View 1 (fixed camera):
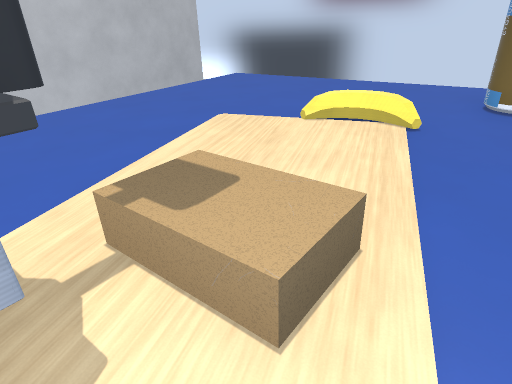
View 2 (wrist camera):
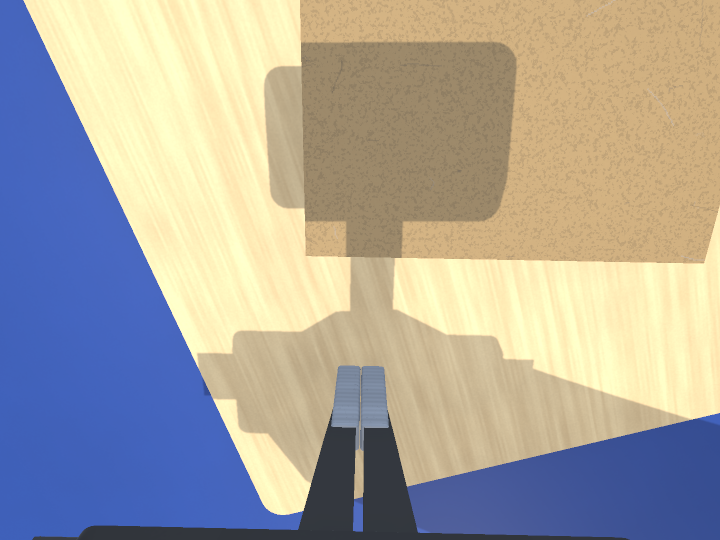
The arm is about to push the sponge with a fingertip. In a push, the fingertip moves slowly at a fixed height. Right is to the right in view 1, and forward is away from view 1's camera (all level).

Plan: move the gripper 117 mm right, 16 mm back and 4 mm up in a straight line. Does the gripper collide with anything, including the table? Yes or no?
Yes
